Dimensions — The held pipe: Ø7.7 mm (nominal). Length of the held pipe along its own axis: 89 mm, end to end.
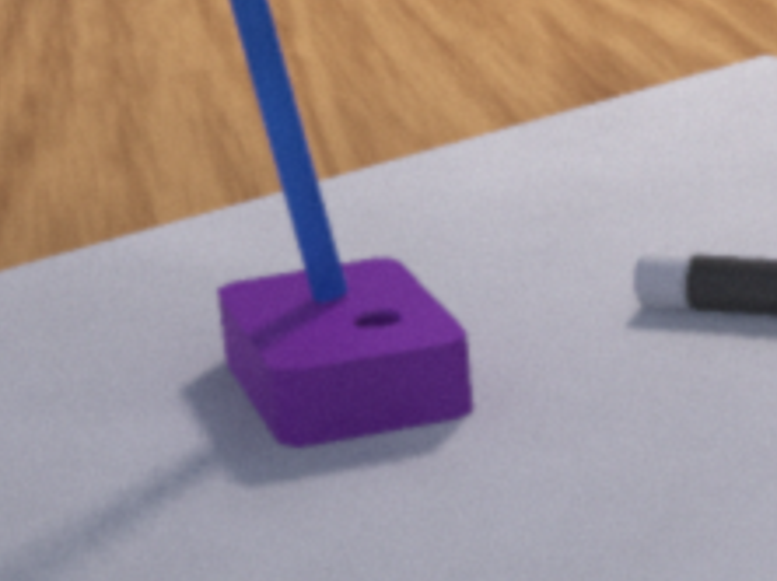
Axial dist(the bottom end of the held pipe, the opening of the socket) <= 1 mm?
Yes
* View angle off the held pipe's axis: 71°
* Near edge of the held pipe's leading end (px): (331, 300)
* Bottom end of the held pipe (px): (330, 294)
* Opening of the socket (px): (376, 318)
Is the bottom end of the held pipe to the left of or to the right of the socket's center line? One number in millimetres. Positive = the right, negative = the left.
-9
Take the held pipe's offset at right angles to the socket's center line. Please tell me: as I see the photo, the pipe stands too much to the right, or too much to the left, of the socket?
Too much to the left
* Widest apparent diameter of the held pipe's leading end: 37 px
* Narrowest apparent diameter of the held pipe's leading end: 12 px
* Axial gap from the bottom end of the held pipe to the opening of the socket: 1 mm
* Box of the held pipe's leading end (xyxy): [312, 287, 348, 302]
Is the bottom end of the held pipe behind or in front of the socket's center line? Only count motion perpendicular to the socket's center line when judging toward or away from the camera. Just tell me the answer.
Behind
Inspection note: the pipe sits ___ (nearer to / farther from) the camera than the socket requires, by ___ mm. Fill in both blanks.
Farther from, 16 mm
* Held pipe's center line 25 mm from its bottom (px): (299, 183)
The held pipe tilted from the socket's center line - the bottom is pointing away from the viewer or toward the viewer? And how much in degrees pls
1° away
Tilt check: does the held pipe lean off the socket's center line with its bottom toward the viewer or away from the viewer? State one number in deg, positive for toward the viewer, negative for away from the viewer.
-1
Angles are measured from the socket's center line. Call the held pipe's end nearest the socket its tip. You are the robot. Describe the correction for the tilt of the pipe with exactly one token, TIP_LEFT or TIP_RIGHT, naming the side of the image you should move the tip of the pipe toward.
TIP_LEFT
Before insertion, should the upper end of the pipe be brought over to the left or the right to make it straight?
right
